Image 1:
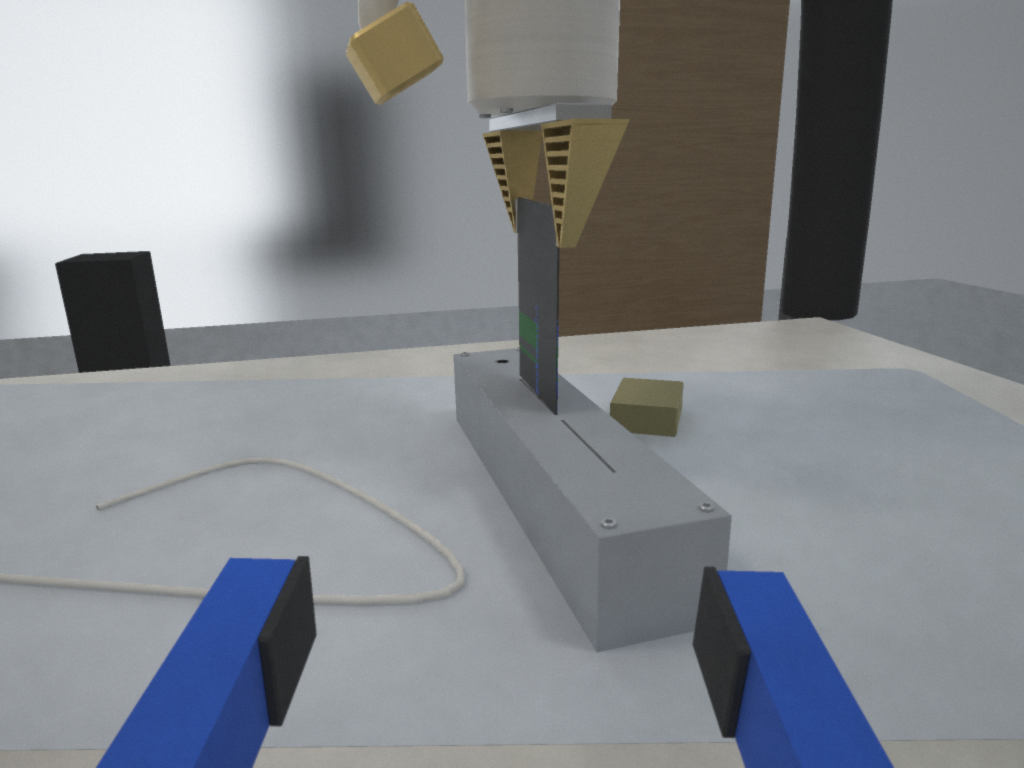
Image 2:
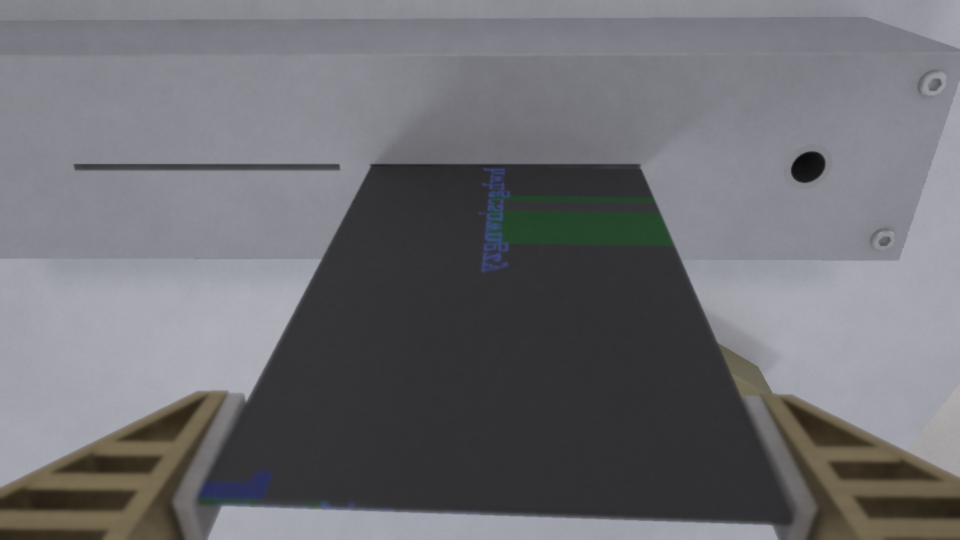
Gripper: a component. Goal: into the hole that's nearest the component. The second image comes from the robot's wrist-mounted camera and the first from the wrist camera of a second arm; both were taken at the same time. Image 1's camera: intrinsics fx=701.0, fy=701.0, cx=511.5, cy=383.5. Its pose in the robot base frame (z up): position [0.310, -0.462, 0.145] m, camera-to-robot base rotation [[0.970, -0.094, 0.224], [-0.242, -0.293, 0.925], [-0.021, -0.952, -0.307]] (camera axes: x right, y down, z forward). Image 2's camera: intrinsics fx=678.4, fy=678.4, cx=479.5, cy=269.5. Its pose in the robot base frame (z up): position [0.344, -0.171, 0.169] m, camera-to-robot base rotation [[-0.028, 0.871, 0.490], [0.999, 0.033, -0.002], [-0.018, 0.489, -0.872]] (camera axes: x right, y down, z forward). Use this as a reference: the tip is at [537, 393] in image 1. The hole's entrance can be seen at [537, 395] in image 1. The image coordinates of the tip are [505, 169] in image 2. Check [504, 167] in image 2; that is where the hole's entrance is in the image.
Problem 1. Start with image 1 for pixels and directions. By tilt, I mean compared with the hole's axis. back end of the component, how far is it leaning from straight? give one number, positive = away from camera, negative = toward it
-2°
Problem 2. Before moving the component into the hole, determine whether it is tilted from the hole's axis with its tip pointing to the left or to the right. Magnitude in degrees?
1 degree left
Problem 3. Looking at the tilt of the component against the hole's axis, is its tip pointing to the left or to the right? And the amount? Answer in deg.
1 degree left
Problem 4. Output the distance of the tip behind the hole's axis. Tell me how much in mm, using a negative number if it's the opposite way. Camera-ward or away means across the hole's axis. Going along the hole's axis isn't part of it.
0.0
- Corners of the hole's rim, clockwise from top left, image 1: [519, 379], [522, 379], [557, 414], [554, 414]
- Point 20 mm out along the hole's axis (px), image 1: [536, 353]
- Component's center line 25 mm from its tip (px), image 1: [537, 341]
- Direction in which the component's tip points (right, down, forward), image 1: [0.01, 0.94, 0.33]
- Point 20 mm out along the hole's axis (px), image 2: [506, 207]
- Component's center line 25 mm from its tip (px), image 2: [502, 222]
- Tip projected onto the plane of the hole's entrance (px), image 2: [504, 167]
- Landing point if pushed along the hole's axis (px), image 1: [537, 395]
